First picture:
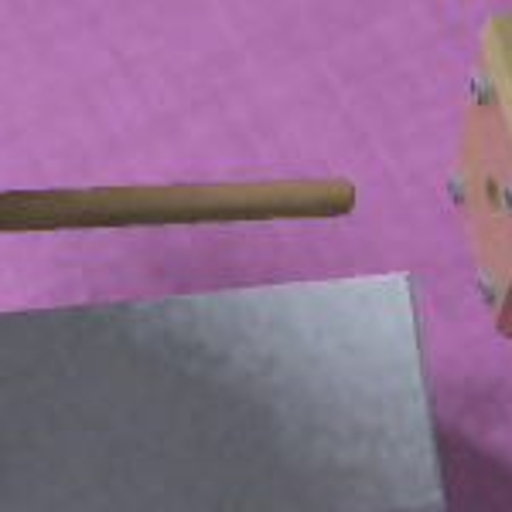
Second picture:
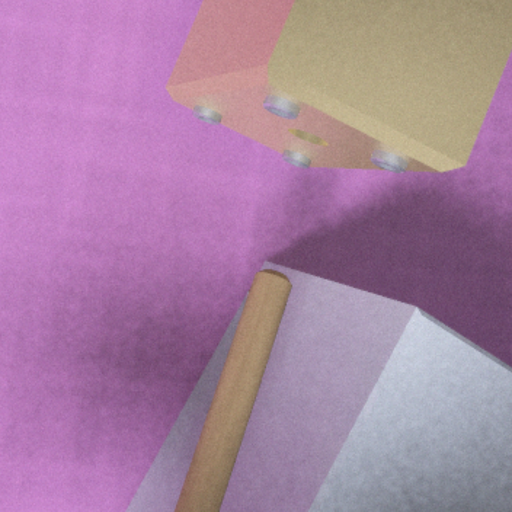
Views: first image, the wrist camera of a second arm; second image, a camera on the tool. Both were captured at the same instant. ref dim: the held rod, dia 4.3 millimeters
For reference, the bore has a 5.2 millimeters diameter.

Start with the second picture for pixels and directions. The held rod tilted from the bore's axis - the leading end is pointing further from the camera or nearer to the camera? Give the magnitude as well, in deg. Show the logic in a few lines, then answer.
If it were straight, the held rod would be seen about 87° from end-on
It's seen about 74° from end-on
Its rear end leans 87 - 74 = 13° nearer to the camera, so its leading end points further from the camera
Answer: Further, 13°
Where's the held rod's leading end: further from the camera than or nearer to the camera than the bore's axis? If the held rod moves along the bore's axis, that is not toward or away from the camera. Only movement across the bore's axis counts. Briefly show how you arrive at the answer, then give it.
The second picture: leading end at [275, 274], bore at [308, 137]
The first picture: leading end at [351, 196], bore at [492, 195]
Let g be the gap along the axis, d the offset away from the second picture's camera, and s the offset to the right in the second picture
s ≈ 2.6 mm
In the second picture it looks 15.7 mm out along the axis: 0.98 g + 0.2 d = 15.7
In the first picture it looks -3.3 mm across the axis (down is positive): 0.79 d + 0.62 s = -3.3
Solving: g = 17.3 mm, d = -6.2 mm
Answer: Nearer
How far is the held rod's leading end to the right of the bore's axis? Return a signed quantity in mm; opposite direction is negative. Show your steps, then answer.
Leading end at [275, 274], bore at [308, 137]
Gap along the axis ≈ 17.4 mm
Pushed straight in, it lands at [333, 135]
Its miss has a component of 22.5 px to the right
Scale that way ≈ 8.59 px/mm
Offset = 22.5 / 8.59 = 2.6 mm
Answer: 2.6
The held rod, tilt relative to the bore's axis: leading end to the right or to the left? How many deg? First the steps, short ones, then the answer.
Leading end at [275, 274]
20 mm back along its center line: [218, 446]
If it were straight, that would be at [206, 439]
The difference has a component of 12.2 px to the right
At about 9.47 px/mm, that's 12.2 / 9.47 = 1.3 mm
Its rear end leans asin(1.3 / 20) = 4° that way, so its leading end points to the left
Answer: Left, 4°
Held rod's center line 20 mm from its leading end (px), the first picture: [177, 203]
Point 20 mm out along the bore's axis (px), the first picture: [327, 231]
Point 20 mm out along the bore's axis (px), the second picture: [245, 287]
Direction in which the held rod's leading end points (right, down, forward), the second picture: [0.37, -0.87, 0.33]
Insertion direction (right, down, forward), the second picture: [0.40, -0.91, 0.08]
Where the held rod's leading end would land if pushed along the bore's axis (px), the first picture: [500, 164]
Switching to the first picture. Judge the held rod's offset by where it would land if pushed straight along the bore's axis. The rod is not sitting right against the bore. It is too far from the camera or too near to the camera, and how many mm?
Too near to the camera, by 5.8 mm.
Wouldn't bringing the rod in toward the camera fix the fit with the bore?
No
